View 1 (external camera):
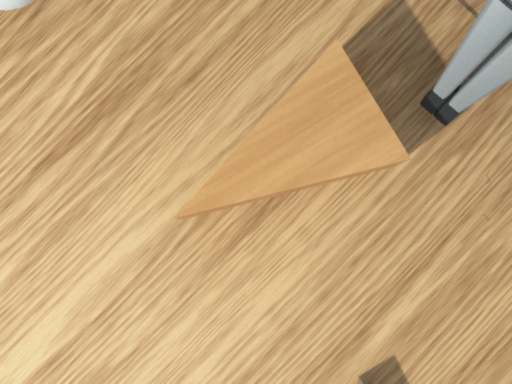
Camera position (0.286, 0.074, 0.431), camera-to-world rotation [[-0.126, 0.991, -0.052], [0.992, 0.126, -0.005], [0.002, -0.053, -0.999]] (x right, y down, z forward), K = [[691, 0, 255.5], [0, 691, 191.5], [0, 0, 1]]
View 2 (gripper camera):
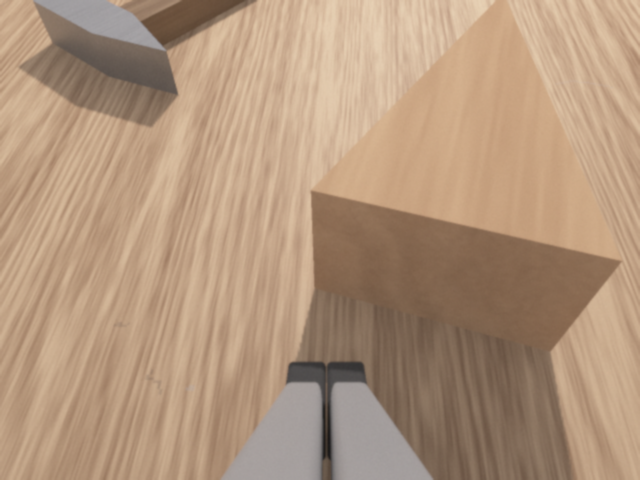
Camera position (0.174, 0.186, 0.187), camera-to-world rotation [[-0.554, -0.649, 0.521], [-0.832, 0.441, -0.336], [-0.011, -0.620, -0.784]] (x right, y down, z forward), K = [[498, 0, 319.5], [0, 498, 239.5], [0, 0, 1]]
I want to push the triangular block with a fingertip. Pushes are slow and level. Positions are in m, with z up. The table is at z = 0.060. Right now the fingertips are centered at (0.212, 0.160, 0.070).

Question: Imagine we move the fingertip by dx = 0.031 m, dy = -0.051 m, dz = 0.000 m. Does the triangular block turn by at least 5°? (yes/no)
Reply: yes
